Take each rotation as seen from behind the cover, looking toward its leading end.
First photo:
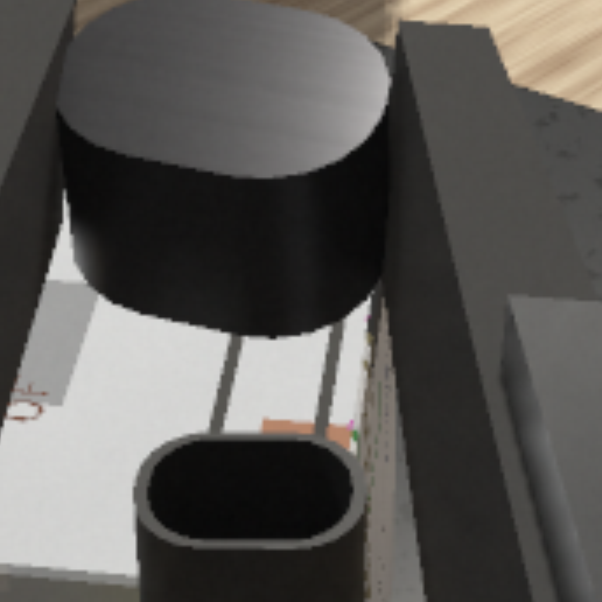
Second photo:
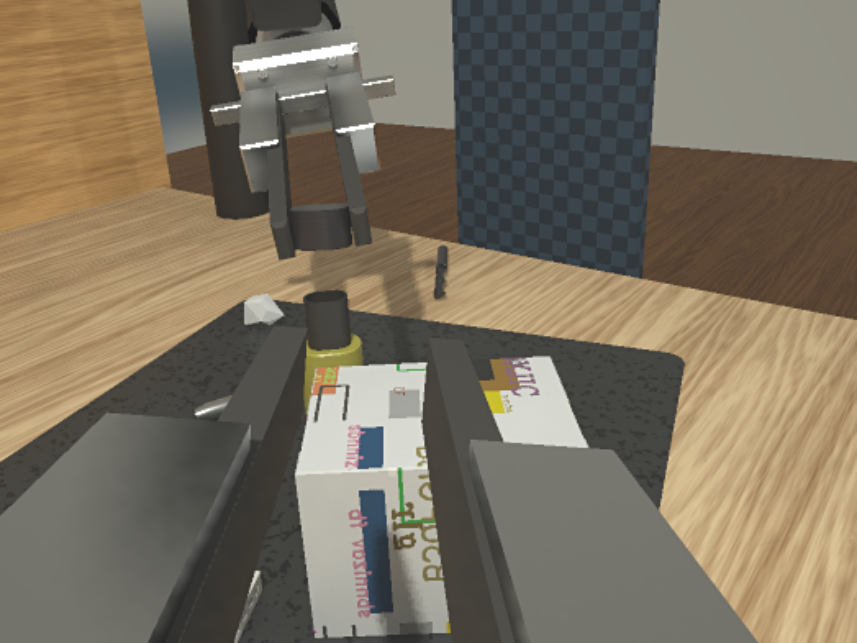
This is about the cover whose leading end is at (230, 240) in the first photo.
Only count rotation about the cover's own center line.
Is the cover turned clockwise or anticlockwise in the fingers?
clockwise
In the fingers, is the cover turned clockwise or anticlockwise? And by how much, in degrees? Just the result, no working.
clockwise, 16°
